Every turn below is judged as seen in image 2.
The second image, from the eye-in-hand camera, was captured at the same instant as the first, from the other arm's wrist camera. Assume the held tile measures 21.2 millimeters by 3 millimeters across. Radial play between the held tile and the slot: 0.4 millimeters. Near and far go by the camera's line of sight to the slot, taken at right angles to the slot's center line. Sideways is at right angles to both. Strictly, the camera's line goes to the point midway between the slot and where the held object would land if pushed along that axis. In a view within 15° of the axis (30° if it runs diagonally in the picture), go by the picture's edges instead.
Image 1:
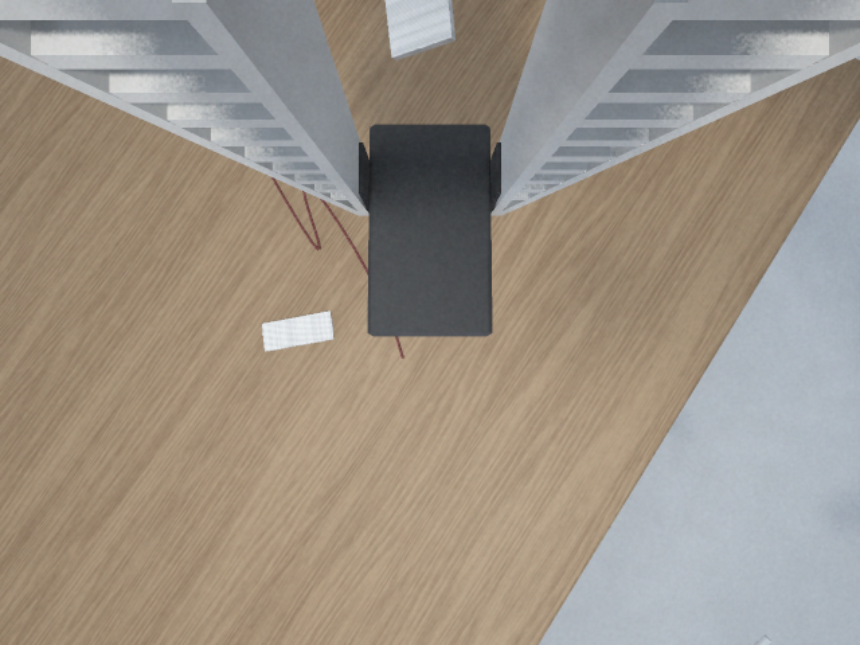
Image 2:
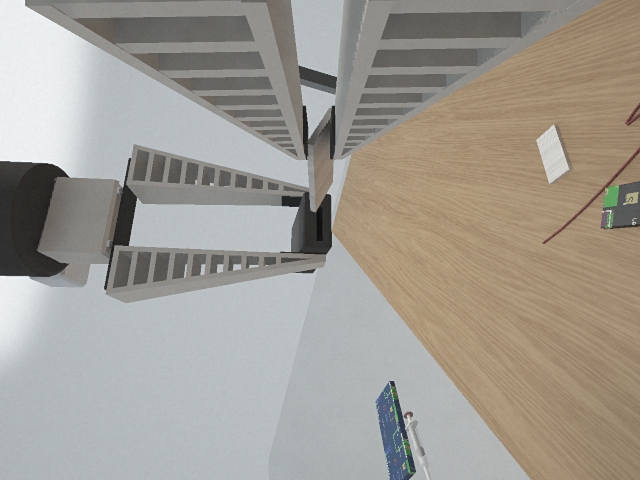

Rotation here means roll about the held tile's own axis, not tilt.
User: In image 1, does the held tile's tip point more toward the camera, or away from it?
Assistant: Toward
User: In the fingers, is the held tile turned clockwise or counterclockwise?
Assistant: Clockwise
